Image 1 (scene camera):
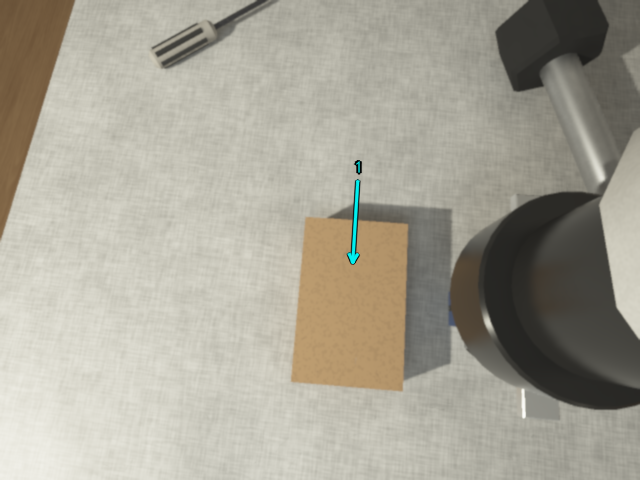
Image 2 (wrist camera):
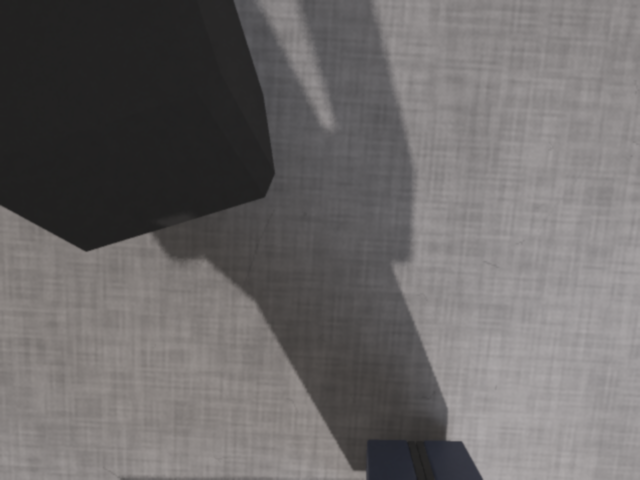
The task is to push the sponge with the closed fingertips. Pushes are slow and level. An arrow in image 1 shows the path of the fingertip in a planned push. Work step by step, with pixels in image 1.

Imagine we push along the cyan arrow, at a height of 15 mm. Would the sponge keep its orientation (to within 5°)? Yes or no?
Center of mass: [350, 301]
Path: [357, 181] to [352, 262]
The line of the push goes through the center of mass.
That leaves almost no lever to turn it.
Answer: Yes
